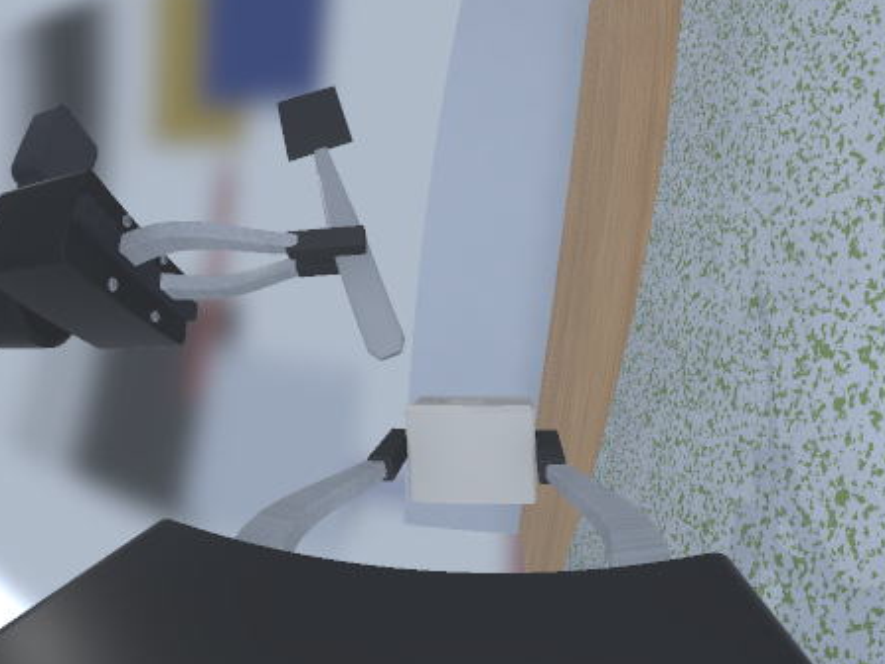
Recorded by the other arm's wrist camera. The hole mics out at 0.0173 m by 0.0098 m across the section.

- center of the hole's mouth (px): (465, 402)
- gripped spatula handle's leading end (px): (391, 356)
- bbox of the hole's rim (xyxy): [441, 399, 489, 404]
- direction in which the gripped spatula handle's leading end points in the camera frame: [0.45, 0.85, -0.29]
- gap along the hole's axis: 17 mm
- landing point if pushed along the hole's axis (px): (392, 405)
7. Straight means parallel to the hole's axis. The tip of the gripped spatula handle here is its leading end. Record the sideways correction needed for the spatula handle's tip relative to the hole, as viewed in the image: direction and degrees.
Left, 22°
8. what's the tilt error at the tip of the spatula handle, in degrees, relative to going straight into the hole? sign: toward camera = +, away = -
+19°
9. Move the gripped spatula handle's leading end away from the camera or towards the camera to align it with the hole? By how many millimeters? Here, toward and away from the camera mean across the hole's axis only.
Hard to tell from this view: probably between 9 mm towards and 7 mm away. I'd look again from closer, or from another side.
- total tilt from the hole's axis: 29°
